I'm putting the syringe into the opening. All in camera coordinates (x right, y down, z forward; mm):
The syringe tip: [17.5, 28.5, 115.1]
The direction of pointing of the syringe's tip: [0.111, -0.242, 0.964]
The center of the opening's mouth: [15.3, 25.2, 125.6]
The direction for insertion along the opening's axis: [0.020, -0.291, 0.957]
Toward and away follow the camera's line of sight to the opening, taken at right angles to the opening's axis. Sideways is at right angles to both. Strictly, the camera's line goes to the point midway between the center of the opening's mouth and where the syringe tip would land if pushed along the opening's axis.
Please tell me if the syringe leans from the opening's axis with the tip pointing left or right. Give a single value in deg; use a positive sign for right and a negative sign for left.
4

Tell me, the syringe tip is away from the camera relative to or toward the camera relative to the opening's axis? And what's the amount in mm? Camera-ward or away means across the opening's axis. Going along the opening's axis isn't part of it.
0.6 mm away

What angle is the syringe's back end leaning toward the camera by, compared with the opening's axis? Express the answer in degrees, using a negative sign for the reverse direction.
4

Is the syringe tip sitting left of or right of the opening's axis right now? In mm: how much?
2.3 mm right
